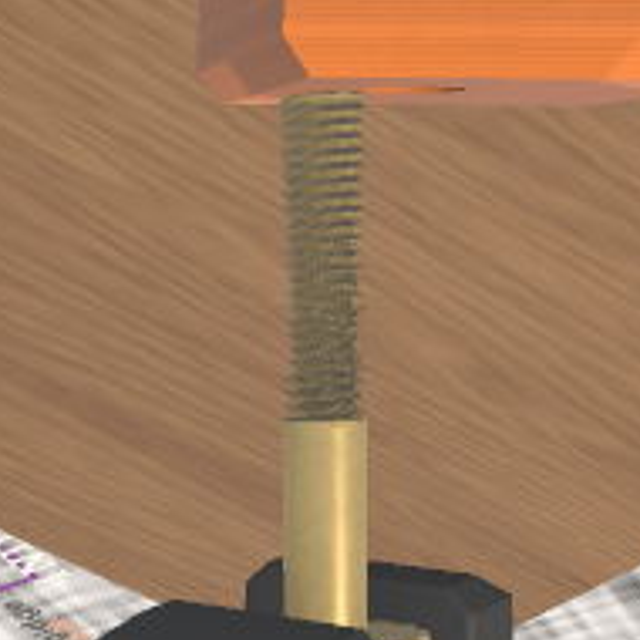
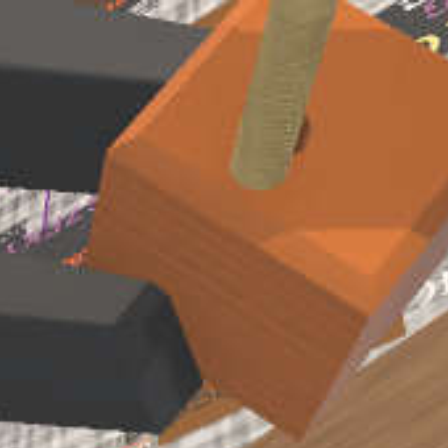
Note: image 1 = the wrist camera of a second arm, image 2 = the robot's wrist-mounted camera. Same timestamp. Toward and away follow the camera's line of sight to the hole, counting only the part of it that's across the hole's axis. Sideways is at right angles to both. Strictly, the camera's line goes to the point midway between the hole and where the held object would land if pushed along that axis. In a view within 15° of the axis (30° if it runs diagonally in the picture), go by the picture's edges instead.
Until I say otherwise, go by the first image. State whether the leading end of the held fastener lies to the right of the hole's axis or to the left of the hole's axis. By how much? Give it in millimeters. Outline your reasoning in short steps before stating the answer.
Tip at [322, 97], hole at [413, 90]
Gap along the axis ≈ 0.3 mm
Pushed straight in, it lands at [323, 90]
Its miss has a component of 90.1 px left
Scale that way ≈ 18.19 px/mm
Offset = 90.1 / 18.19 = 5.0 mm
Answer: Left, 5.0 mm

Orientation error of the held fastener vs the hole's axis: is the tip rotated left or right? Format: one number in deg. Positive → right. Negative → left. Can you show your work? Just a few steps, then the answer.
Tip at [322, 97]
30 mm back along its center line: [325, 618]
If it were straight, that would be at [294, 612]
The difference has a component of 31.8 px right
At about 17.01 px/mm, that's 31.8 / 17.01 = 1.9 mm
Its rear end leans asin(1.9 / 30) = 4° that way, so its tip points left
Answer: -4

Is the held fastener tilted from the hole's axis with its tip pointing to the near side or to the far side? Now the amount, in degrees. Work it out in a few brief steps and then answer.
Tip at [322, 97]
30 mm back along its center line: [325, 618]
If it were straight, that would be at [294, 612]
The difference has a component of 6.3 px to the near side
At about 3.55 px/mm, that's 6.3 / 3.55 = 1.8 mm
Its rear end leans asin(1.8 / 30) = 3° that way, so its tip points to the far side
Answer: Far side, 3°
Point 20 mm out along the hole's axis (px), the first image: [389, 445]
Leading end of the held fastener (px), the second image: [258, 169]
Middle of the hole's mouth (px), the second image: [278, 129]
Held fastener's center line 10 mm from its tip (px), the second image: [282, 81]
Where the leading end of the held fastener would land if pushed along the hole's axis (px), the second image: [257, 172]

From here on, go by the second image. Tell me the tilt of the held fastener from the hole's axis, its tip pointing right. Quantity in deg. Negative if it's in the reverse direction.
3

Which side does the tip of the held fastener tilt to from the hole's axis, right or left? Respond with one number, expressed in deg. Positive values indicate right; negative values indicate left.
3
